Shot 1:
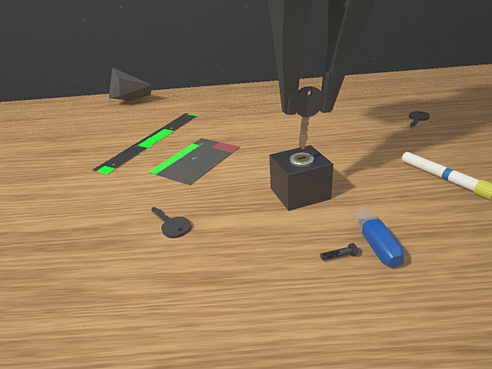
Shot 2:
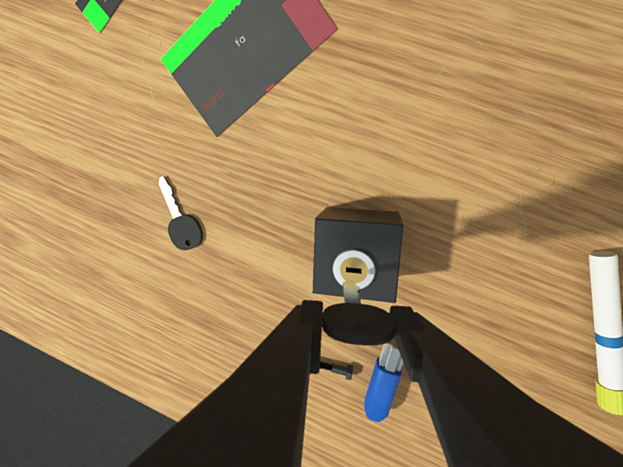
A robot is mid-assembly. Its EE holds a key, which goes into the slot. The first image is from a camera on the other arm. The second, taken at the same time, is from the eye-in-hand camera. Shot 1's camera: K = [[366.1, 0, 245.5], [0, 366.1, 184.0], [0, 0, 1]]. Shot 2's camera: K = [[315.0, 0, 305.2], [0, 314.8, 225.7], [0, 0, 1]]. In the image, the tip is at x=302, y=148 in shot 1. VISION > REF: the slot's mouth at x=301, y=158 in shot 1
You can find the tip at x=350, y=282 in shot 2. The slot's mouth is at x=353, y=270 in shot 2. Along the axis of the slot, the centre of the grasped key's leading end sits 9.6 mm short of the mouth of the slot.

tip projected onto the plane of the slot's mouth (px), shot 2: x=352, y=274
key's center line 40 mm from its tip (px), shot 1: x=308, y=97
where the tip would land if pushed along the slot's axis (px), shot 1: x=302, y=159

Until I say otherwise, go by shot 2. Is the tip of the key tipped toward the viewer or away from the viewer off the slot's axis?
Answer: away

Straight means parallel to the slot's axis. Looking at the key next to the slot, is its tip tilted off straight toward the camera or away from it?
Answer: Its tip is tilted off away from the camera.

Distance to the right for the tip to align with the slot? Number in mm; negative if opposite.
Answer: 0.3
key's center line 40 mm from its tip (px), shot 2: x=358, y=326

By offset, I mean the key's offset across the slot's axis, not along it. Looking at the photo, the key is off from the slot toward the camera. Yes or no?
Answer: No

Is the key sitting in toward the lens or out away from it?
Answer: out

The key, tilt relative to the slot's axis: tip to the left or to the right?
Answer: left

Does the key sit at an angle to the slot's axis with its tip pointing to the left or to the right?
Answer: left
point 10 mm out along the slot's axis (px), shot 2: x=352, y=278
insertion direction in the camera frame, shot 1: [0.07, 0.84, 0.53]
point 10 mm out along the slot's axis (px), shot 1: x=302, y=146
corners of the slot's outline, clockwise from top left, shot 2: x=345, y=266, x=361, y=268, x=361, y=273, x=345, y=272
